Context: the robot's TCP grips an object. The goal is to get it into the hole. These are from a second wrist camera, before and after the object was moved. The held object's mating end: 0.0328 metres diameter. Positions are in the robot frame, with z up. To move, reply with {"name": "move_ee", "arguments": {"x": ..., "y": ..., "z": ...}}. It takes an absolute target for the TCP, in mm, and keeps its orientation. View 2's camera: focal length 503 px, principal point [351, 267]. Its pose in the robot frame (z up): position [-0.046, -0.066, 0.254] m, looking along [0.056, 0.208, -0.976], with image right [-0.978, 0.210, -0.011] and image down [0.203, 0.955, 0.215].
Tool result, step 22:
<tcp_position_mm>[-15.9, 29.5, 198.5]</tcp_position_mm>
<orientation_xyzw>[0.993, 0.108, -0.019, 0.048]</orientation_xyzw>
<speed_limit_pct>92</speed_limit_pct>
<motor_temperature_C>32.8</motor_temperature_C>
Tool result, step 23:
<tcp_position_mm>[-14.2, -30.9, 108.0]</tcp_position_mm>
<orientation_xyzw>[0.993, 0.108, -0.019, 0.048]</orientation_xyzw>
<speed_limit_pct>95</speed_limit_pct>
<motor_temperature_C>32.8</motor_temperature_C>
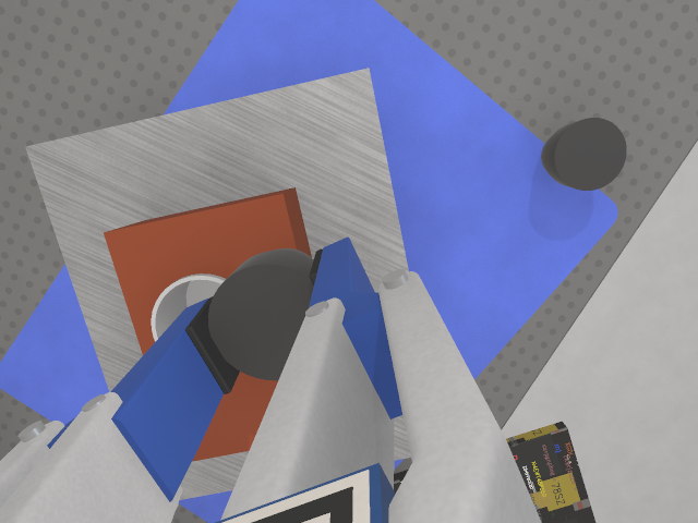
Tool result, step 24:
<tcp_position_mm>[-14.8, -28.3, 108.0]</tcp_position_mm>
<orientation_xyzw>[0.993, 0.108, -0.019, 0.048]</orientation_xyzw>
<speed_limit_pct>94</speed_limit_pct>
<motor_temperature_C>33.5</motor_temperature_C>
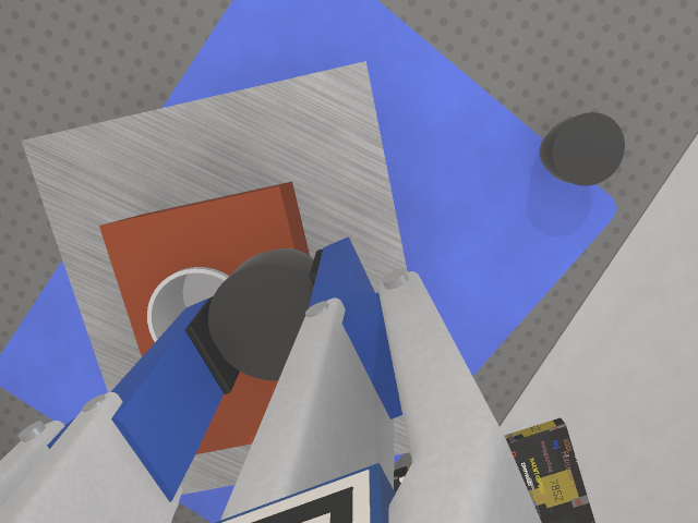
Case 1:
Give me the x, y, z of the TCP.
[-14.8, -28.3, 108.0]
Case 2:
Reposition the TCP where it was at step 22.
{"name": "move_ee", "arguments": {"x": -15.9, "y": 29.5, "z": 198.5}}
